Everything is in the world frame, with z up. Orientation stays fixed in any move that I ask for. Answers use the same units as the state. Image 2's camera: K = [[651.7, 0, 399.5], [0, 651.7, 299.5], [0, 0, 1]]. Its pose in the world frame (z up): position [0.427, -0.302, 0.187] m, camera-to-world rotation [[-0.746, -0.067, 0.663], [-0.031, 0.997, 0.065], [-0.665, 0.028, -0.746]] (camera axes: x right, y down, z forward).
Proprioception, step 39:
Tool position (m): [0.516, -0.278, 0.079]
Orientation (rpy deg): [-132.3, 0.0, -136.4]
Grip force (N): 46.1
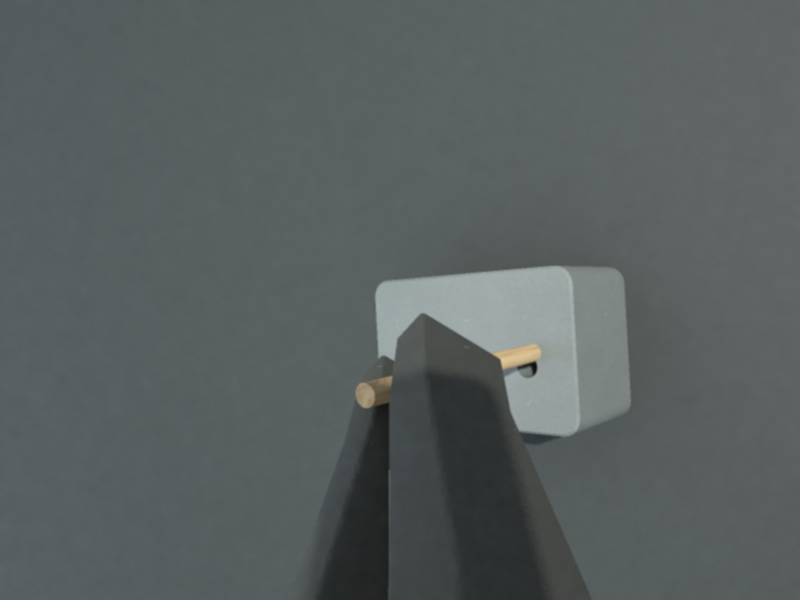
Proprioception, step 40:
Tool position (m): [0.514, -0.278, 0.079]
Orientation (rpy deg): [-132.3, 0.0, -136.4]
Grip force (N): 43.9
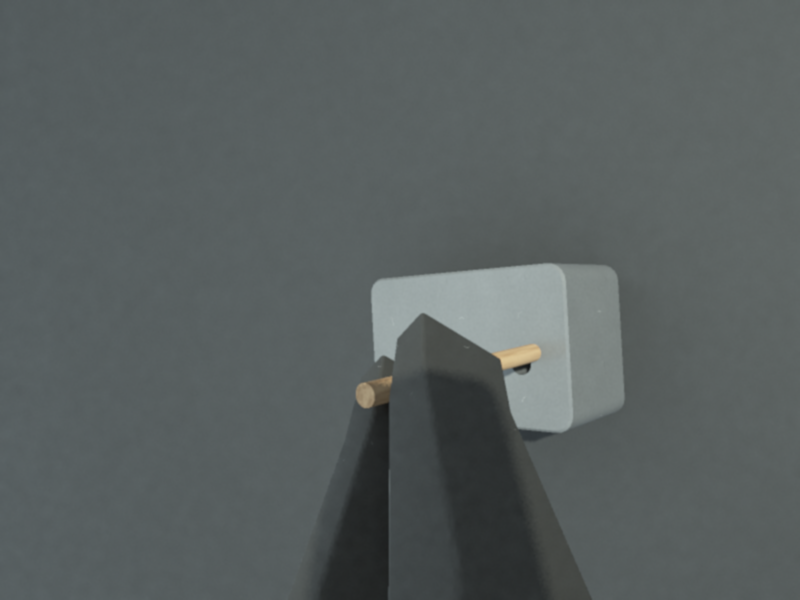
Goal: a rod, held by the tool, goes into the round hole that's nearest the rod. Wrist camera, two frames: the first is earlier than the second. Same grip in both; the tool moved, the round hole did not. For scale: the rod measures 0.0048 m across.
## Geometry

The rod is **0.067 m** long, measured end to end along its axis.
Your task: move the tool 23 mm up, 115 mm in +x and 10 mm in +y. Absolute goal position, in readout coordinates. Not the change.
[0.629, -0.268, 0.102]

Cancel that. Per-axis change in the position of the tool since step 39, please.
[-0.002, 0.000, 0.000]
